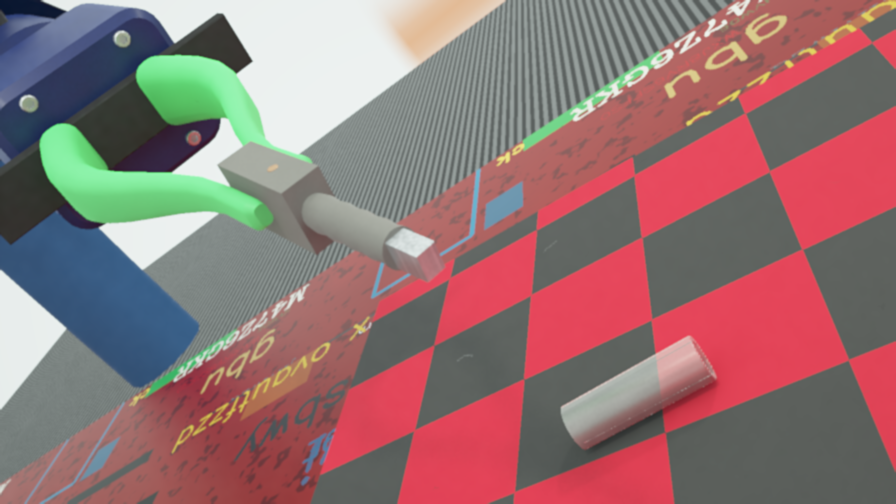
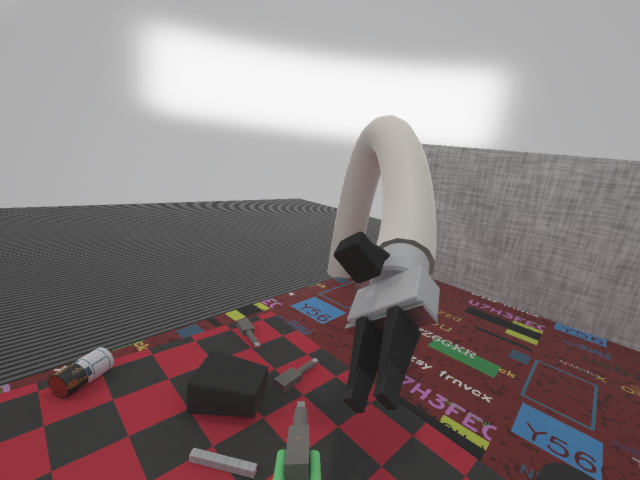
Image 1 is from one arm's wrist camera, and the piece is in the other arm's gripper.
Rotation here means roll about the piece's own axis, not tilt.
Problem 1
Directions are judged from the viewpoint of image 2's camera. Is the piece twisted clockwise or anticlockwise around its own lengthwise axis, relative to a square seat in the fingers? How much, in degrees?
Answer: Anticlockwise, 3 deg

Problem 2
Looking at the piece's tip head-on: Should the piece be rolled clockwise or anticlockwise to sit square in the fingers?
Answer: Anticlockwise

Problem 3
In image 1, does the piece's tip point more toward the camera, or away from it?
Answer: Toward
